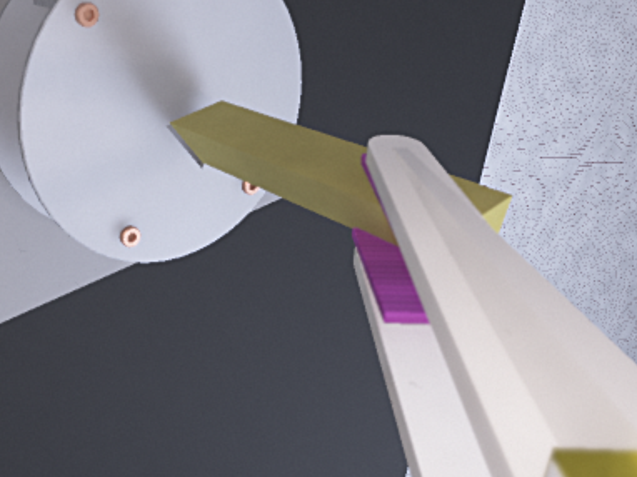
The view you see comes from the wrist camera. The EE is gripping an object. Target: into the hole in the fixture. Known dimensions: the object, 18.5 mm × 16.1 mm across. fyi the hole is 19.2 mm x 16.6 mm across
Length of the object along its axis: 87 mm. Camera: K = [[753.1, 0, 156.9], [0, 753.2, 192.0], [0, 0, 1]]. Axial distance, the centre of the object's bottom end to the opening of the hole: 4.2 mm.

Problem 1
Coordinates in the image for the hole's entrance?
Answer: (197, 134)
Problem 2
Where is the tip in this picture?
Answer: (198, 128)
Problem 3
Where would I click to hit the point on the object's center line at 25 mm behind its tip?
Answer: (259, 152)
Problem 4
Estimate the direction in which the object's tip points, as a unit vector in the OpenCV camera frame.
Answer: [-0.58, -0.30, 0.76]
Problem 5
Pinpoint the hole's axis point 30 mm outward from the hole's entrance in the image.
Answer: (263, 160)
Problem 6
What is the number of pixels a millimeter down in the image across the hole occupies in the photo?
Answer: 3.5
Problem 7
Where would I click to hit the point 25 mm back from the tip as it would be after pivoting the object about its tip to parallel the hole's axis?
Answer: (254, 150)
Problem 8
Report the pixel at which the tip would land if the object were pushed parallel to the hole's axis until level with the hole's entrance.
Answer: (190, 125)
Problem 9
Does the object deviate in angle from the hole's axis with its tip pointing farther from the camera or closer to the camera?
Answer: closer
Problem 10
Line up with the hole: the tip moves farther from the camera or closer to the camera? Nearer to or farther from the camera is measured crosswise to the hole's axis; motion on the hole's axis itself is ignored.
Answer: farther
